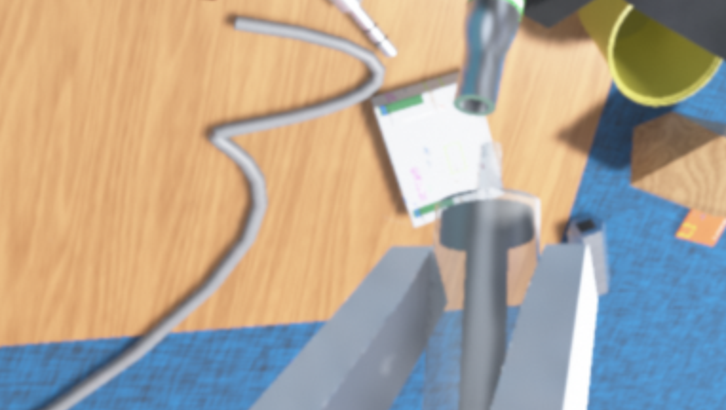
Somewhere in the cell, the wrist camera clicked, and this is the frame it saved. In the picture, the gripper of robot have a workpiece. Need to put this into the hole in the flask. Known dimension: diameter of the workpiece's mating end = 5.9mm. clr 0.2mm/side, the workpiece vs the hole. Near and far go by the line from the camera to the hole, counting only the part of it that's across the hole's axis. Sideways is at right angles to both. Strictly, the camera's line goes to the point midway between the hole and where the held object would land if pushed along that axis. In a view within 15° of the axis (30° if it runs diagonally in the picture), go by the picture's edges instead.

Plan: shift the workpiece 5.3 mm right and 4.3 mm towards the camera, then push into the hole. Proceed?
No. That move goes the wrong way. Swing the workpiece's tail end 8° left and 4° towards the camera, pivoting on its tip. Move the workpiece 5.3 mm left and 4.3 mm towards the camera. Then push it straight in.
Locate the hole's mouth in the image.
[474, 105]
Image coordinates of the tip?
[490, 145]
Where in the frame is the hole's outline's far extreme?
[473, 112]
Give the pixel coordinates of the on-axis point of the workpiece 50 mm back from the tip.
[483, 368]
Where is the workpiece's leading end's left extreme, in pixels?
[480, 145]
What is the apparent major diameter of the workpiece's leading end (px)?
21 px
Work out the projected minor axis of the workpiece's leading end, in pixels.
8 px
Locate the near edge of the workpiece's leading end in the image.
[491, 141]
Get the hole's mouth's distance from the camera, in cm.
19.7 cm
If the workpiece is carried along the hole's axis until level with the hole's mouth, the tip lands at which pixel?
[495, 118]
